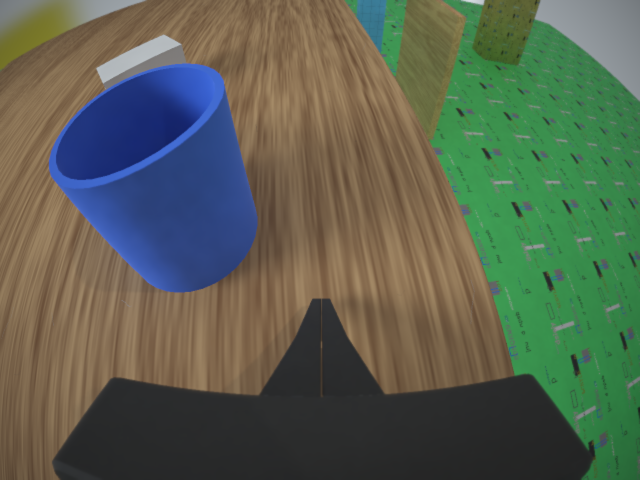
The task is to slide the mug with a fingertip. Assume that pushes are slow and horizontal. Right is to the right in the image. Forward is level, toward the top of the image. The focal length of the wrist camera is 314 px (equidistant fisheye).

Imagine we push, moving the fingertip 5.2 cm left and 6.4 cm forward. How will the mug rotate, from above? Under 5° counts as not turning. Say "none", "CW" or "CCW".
CCW
